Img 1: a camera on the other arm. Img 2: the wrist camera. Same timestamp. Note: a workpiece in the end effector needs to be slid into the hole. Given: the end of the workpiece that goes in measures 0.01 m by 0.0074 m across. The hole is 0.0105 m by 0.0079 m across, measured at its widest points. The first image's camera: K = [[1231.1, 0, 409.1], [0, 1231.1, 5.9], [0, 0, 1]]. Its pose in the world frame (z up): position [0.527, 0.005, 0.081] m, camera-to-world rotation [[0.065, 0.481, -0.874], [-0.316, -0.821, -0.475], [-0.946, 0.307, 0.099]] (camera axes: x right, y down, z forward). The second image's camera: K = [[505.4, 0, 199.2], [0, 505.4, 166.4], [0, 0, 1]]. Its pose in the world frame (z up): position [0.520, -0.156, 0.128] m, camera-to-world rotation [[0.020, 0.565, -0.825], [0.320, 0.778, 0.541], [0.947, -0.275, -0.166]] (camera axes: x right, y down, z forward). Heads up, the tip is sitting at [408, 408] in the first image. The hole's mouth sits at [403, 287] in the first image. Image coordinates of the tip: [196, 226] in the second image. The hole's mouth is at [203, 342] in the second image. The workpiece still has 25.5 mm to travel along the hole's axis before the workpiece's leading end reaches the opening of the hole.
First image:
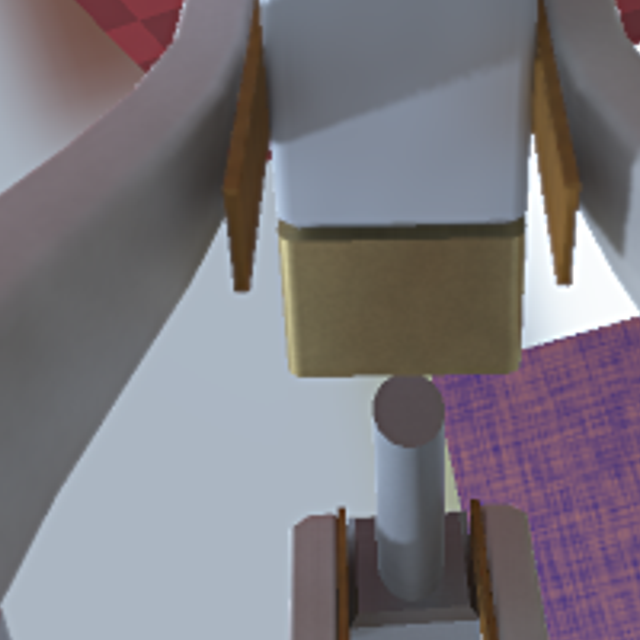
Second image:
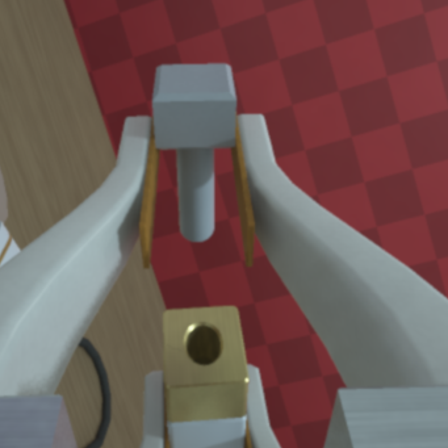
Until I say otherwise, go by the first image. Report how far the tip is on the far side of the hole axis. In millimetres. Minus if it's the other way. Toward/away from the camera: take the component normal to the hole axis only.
10.6

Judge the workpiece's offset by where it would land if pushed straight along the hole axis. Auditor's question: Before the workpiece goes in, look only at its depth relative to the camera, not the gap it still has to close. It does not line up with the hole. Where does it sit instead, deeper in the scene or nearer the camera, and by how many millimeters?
Deeper in the scene, 10.6 mm

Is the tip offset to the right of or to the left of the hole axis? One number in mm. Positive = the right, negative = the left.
0.4

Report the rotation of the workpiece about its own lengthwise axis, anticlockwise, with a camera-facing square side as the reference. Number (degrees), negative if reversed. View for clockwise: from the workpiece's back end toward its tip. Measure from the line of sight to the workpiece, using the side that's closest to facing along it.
-3

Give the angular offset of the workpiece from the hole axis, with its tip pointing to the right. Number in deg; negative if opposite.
0

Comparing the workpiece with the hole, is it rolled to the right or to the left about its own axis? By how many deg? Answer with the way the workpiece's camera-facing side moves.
3° right
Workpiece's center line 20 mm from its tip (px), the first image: [410, 540]
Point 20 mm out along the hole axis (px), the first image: [405, 454]
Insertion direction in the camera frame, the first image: [-0.01, -0.88, -0.48]
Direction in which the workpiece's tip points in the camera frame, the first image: [-0.01, -0.88, -0.48]
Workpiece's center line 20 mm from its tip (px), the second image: [195, 147]
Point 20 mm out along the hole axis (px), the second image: [202, 281]
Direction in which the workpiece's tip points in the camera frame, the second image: [0.01, 0.82, 0.57]
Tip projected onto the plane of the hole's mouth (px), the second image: [198, 305]
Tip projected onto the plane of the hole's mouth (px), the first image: [406, 208]
